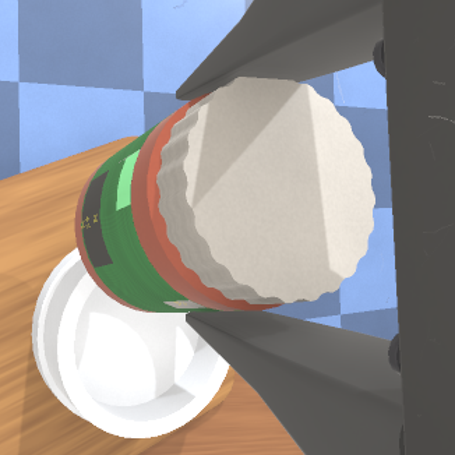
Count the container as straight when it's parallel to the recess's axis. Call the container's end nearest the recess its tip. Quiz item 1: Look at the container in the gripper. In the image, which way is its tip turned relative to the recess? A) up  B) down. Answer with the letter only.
B
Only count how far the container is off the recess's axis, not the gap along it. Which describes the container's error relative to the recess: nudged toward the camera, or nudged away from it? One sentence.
It's nudged toward the camera.
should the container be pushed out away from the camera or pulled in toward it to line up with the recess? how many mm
pushed out away from the camera, 16.2 mm
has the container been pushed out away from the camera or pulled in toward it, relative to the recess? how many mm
pulled in toward the camera, 16.2 mm
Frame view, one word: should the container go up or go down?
down
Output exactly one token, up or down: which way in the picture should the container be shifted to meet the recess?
down
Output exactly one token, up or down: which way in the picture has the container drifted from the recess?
up
